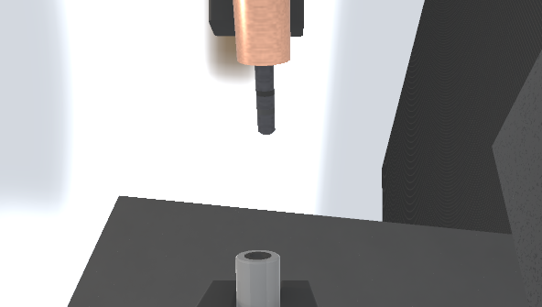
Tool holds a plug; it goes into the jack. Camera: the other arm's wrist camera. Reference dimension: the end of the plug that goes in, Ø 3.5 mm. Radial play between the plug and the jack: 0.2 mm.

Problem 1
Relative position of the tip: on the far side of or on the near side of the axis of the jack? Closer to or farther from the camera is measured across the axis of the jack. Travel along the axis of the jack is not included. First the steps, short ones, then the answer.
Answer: Tip at (266, 132), jack at (257, 255)
Gap along the axis ≈ 28.8 mm
Pushed straight in, it lands at (267, 271)
Its miss has a component of 15.7 px to the near side
Scale that way ≈ 1.37 px/mm
Offset = 15.7 / 1.37 = 11.5 mm
=> Near side
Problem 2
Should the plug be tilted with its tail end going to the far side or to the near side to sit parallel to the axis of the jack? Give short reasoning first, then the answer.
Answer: If it were straight, the plug would be seen about 89° from end-on
It's seen about 68° from end-on
Its tail end leans 89 - 68 = 21° to the near side, so its tip points to the far side
=> Far side
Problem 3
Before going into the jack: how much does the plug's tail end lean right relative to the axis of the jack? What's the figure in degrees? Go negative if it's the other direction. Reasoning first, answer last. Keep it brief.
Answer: Tip at (266, 132)
20 mm back along its center line: (262, 23)
If it were straight, that would be at (265, 24)
The difference has a component of 3.5 px left
At about 5.54 px/mm, that's 3.5 / 5.54 = 0.6 mm
Its tail end leans asin(0.6 / 20) = 2° that way, so its tip points right
=> -2
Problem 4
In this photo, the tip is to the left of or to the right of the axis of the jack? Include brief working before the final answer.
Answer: Tip at (266, 132), jack at (257, 255)
Gap along the axis ≈ 28.8 mm
Pushed straight in, it lands at (267, 271)
Its miss has a component of 9.8 px right
Scale that way ≈ 4.45 px/mm
Offset = 9.8 / 4.45 = 2.2 mm
=> Right
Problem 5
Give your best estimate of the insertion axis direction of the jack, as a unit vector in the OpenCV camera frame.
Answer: [0.00, 0.98, 0.21]
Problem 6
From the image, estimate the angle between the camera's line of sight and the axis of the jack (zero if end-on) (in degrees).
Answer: 73°
